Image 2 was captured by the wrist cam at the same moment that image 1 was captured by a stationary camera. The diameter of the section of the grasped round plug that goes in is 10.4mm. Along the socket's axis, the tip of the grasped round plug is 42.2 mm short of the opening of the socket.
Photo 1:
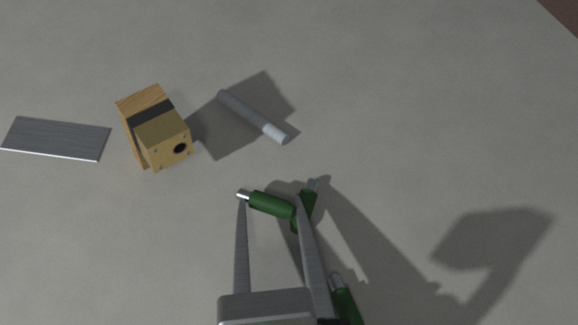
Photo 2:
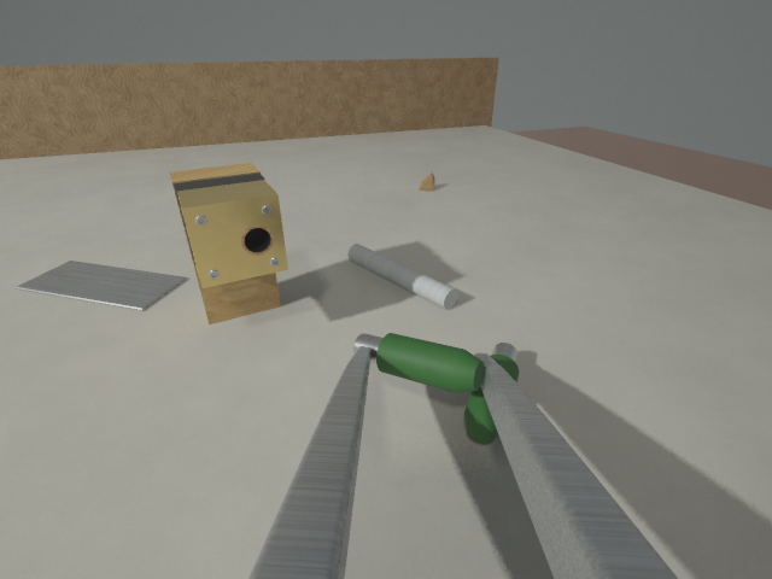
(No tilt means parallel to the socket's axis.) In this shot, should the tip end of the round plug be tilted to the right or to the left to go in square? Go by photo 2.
It should be tilted to the right.

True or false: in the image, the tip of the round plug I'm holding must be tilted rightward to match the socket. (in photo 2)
True
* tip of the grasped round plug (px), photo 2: [358, 345]
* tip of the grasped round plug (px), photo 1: [238, 193]
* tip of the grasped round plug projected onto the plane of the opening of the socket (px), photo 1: [212, 157]
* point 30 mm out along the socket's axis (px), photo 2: [276, 270]
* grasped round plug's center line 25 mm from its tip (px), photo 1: [264, 202]

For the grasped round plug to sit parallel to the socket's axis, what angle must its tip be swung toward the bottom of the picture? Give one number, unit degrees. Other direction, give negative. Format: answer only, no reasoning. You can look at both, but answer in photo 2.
-9

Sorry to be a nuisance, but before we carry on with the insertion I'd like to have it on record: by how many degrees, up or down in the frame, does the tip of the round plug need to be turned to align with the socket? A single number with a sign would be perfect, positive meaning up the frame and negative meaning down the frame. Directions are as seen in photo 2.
+9°
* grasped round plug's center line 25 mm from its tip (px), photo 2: [412, 358]
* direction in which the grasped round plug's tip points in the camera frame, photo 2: [-0.83, -0.13, 0.54]
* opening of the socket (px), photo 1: [179, 148]

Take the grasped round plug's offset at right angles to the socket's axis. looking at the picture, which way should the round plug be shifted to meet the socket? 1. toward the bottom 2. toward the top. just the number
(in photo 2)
2

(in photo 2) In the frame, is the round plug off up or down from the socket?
down
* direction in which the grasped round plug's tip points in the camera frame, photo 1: [-0.89, -0.28, 0.36]
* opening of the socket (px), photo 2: [257, 240]
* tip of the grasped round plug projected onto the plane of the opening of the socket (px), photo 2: [322, 296]

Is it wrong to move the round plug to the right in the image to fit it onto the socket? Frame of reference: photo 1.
Yes

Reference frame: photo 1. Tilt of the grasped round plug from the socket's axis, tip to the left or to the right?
left

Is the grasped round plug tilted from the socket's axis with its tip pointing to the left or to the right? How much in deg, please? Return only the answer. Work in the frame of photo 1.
31° left
